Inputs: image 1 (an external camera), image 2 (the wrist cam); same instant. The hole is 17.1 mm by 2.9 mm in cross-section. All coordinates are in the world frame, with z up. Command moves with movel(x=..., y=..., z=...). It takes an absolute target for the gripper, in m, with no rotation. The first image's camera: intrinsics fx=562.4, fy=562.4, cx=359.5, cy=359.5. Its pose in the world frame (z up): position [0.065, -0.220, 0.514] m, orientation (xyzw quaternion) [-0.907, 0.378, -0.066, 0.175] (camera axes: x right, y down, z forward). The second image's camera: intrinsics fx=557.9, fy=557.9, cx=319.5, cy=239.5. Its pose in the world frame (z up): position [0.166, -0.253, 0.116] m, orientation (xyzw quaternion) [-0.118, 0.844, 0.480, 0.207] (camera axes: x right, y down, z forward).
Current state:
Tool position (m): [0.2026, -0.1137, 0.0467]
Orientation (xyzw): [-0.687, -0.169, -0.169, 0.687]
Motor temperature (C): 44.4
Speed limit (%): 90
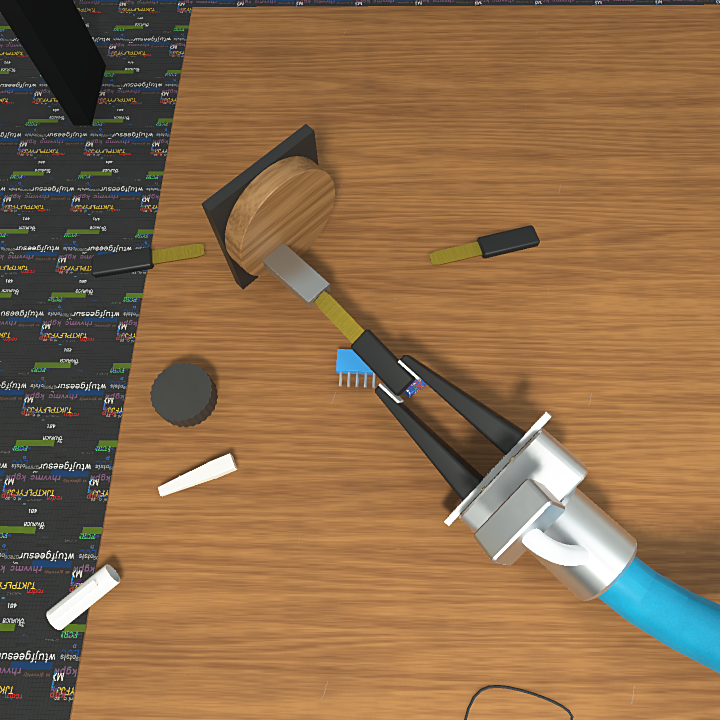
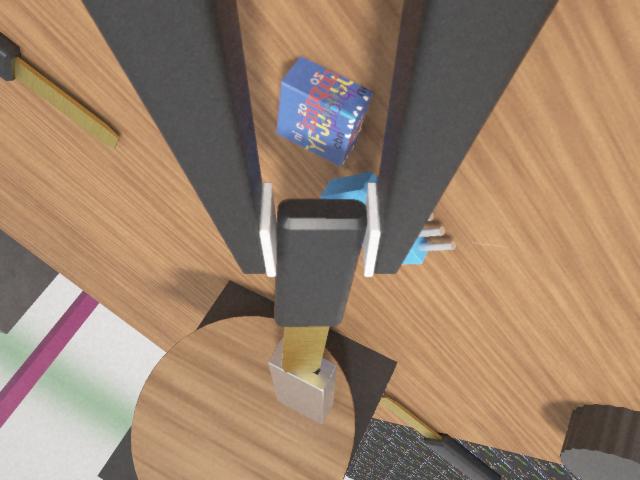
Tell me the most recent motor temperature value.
44.4 C
